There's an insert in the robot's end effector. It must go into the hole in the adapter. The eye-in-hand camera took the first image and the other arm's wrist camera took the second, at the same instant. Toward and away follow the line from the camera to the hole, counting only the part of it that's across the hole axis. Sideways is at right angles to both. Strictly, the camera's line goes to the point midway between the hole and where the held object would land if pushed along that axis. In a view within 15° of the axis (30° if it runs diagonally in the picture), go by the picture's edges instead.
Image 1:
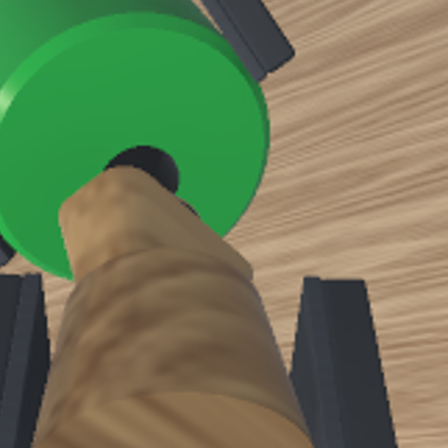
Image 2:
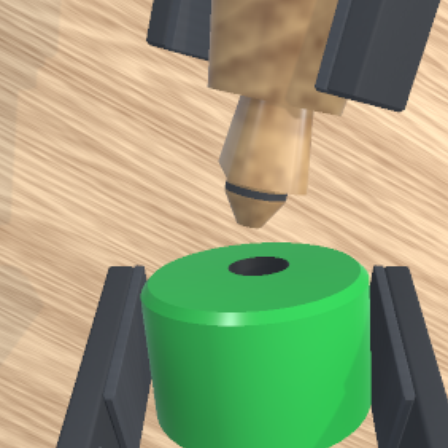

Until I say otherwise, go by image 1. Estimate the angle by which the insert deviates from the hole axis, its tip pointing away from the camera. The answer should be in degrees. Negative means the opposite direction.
-3
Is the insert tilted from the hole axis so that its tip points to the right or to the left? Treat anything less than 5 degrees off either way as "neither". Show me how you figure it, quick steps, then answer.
Tip at (156, 202)
30 mm back along its center line: (166, 364)
If it were straight, that would be at (223, 328)
The difference has a component of 68.3 px to the left
At about 8.56 px/mm, that's 68.3 / 8.56 = 8.0 mm
Its tail end leans asin(8.0 / 30) = 15° that way, so its tip points to the right
Final answer: right
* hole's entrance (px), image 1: (139, 183)
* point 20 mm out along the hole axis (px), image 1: (176, 255)
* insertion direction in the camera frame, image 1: [-0.28, -0.55, 0.79]
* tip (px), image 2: (249, 224)
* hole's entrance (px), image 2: (258, 265)
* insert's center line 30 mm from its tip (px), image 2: (282, 64)
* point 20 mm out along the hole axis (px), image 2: (251, 165)
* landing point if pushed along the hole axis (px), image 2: (252, 268)
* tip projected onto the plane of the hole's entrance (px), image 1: (141, 172)
